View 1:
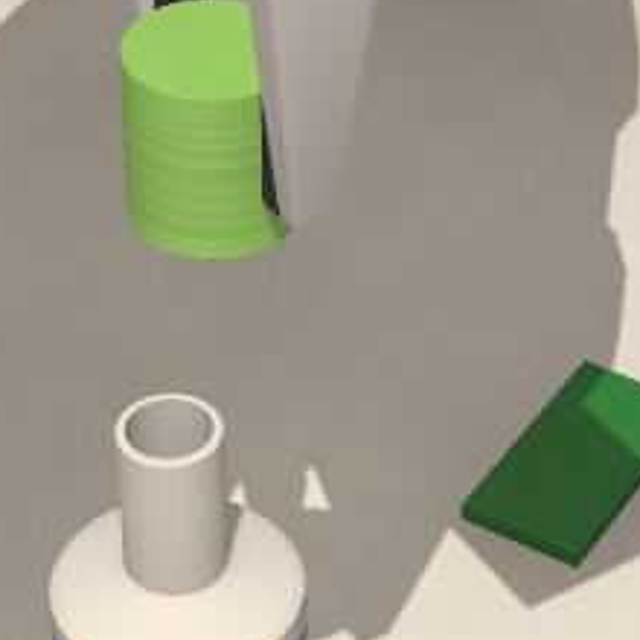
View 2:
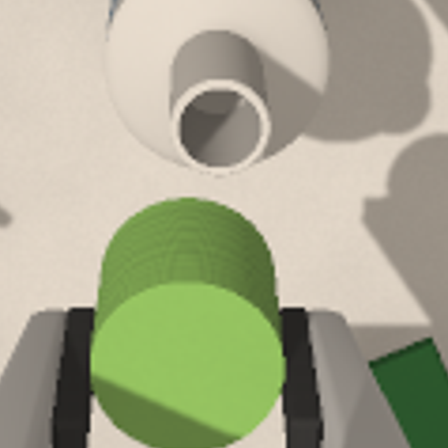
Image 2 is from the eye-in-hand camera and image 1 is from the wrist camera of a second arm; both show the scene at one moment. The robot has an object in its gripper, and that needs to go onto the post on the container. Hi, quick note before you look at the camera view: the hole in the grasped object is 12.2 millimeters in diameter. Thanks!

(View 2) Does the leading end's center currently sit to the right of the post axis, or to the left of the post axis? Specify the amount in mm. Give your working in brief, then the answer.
Leading end at (187, 277), post at (220, 128)
Gap along the axis ≈ 26.6 mm
Pushed straight on, it lands at (187, 166)
Its miss has a component of 33.2 px left
Scale that way ≈ 9.83 px/mm
Offset = 33.2 / 9.83 = 3.4 mm
Final answer: 3.4 mm left
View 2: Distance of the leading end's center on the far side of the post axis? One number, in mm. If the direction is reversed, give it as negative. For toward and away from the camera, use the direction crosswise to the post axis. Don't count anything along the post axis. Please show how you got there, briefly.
View 2: leading end at (187, 277), post at (220, 128)
View 1: leading end at (215, 207), post at (169, 428)
Let g be the gap along the axis, d the offset away from view 2's camera, and s the offset to the right in view 2
s ≈ -3.4 mm
In view 2 it looks 12.7 mm out along the axis: 0.34 g + 0.94 d + 0.03 s = 12.7
In view 1 it looks 19.0 mm out along the axis: 0.74 g + 0.32 d + 0.59 s = 19.0
Solving: g = 26.7 mm, d = 4.0 mm
Final answer: +4.0
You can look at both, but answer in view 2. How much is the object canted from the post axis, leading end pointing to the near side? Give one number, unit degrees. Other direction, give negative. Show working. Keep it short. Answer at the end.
If it were straight, the object would be seen about 25° from end-on
It's seen about 26° from end-on
Its tail end leans 26 - 25 = 1° to the far side, so its leading end points to the near side
Final answer: +1
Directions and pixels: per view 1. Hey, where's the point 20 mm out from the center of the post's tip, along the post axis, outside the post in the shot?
(159, 262)
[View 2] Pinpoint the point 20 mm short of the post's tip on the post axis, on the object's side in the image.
(224, 205)
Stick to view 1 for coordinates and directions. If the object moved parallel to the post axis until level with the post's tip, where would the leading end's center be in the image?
(223, 432)
